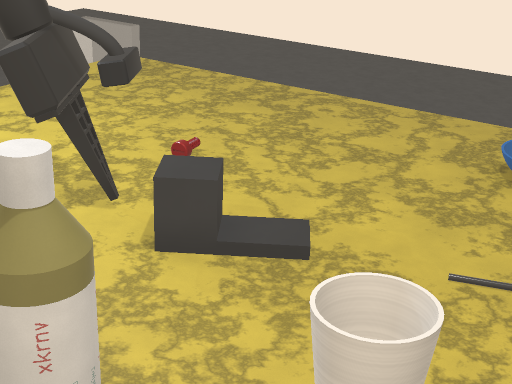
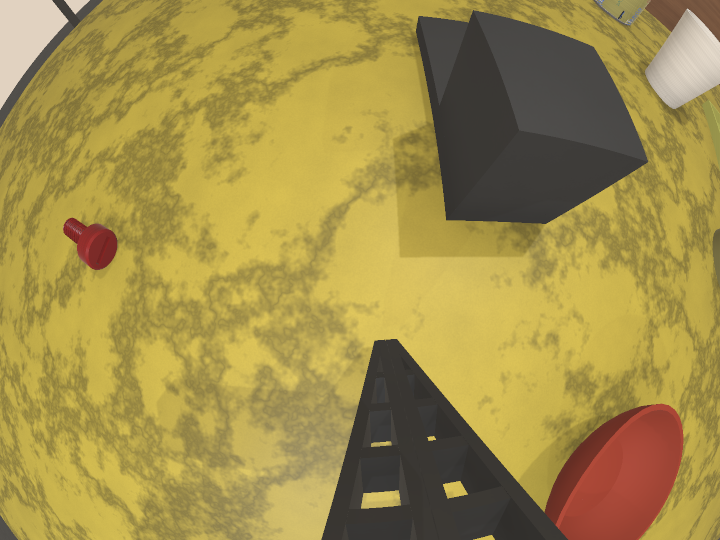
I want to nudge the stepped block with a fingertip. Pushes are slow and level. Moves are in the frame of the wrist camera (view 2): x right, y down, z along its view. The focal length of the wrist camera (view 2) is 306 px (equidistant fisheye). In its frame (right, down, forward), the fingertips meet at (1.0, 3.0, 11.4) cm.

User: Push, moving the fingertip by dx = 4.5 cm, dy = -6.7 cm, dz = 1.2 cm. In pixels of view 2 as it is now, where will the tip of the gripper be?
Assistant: (483, 186)

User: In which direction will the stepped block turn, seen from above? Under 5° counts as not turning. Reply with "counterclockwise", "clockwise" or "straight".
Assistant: straight
